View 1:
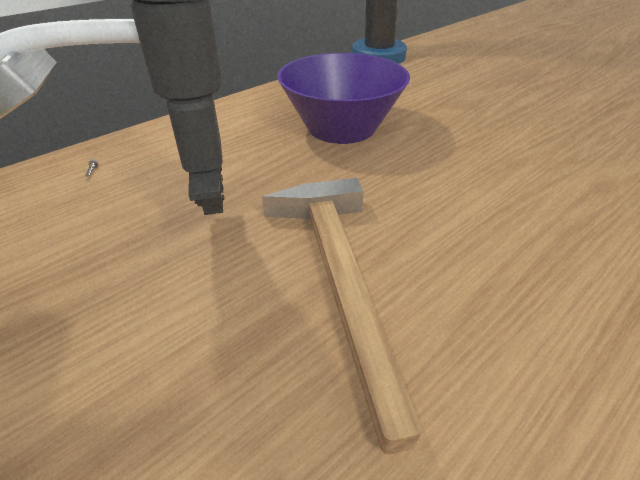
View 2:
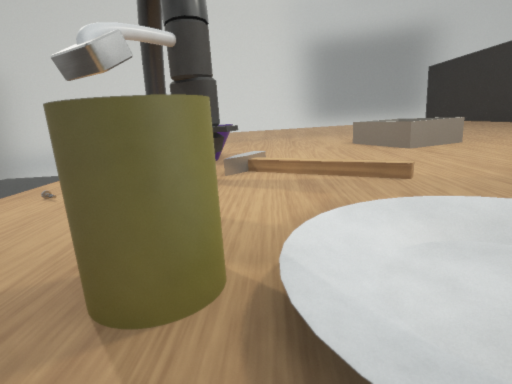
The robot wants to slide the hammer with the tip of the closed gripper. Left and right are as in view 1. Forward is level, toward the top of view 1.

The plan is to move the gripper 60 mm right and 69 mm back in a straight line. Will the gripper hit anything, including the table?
No
